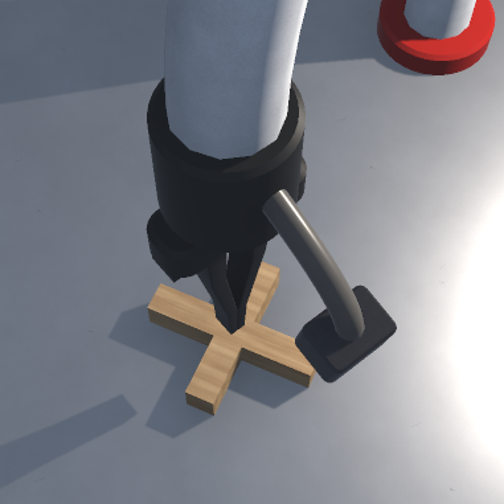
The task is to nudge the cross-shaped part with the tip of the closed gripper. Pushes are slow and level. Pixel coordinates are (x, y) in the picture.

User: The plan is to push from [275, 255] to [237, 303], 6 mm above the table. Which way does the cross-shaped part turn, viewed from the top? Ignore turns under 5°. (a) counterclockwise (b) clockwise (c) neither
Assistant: a
